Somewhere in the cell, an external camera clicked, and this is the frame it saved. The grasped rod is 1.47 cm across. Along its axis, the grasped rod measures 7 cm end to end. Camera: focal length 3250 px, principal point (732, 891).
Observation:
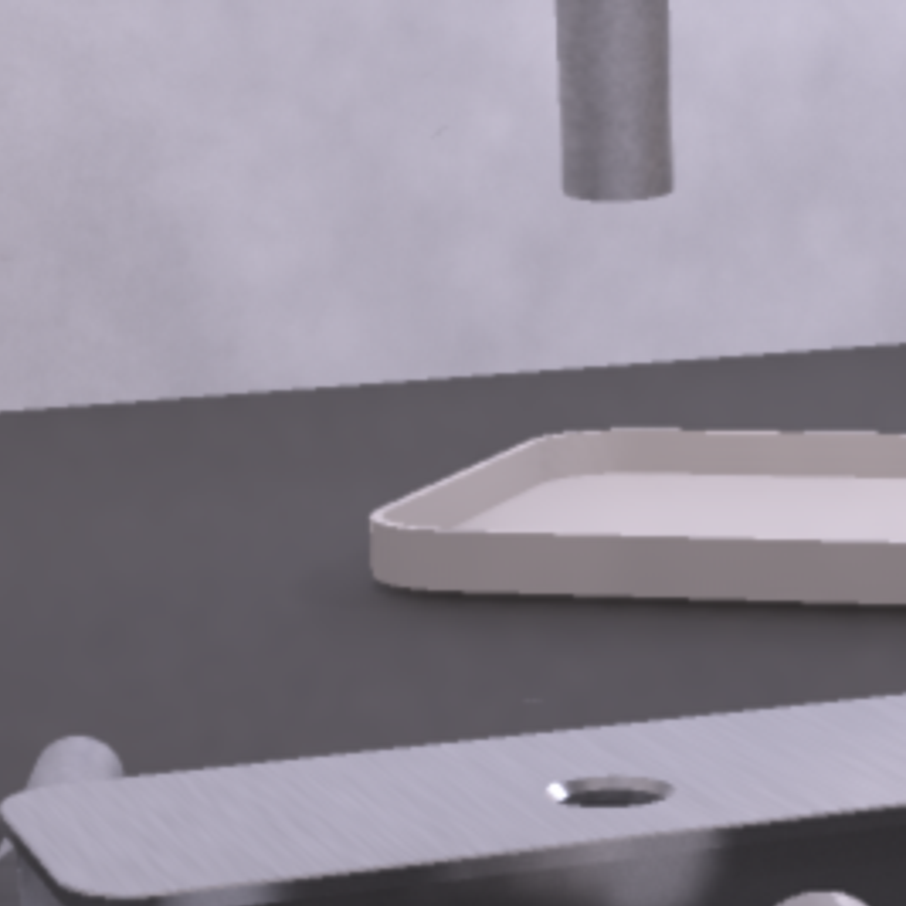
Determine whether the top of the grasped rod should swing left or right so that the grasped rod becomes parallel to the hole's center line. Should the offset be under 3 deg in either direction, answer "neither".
neither
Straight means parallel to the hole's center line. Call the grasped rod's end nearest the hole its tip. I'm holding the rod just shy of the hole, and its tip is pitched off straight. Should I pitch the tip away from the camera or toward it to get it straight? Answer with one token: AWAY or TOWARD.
TOWARD
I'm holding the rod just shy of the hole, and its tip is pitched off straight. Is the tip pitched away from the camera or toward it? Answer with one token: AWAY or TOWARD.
AWAY
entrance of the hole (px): (610, 791)
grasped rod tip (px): (618, 190)
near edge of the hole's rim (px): (610, 805)
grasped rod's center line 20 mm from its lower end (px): (613, 35)
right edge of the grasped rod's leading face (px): (673, 188)
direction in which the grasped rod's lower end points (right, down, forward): [0.02, 0.92, 0.40]
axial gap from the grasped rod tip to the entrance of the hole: 81.4 mm
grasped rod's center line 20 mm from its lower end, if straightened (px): (614, 33)
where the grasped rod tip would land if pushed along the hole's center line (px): (633, 789)
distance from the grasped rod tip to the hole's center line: 3.3 mm
